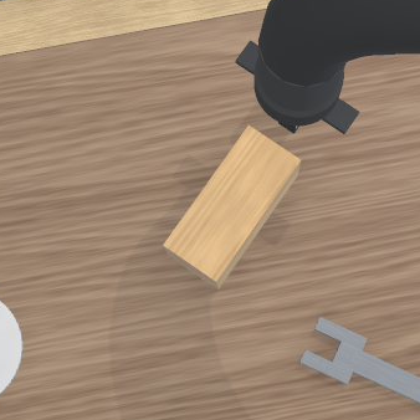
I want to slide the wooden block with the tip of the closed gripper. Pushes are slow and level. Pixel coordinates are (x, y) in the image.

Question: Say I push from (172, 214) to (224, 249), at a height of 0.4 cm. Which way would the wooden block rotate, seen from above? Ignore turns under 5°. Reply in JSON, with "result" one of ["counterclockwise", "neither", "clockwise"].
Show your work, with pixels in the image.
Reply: In the image, it goes mostly right.
The center of mass is at (233, 209). Projected to the push's height, it's at (233, 214).
The push's line passes below the center of mass.
Pushing right, below the center of mass, turns it counterclockwise.
Answer: {"result": "counterclockwise"}
